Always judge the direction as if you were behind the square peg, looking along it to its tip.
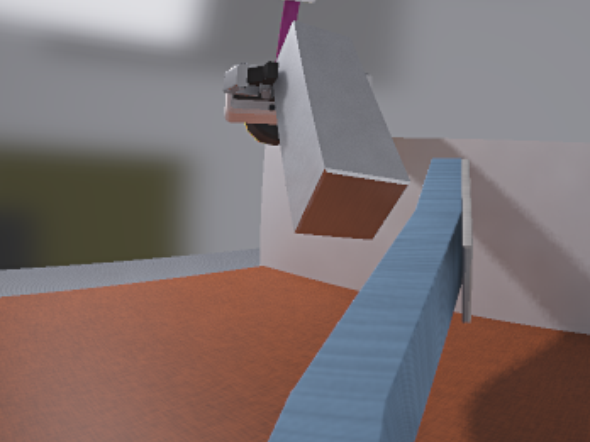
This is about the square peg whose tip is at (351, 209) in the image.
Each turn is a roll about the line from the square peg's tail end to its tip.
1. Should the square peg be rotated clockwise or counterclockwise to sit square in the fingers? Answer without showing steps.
Clockwise
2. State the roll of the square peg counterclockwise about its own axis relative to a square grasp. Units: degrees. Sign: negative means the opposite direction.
10.3
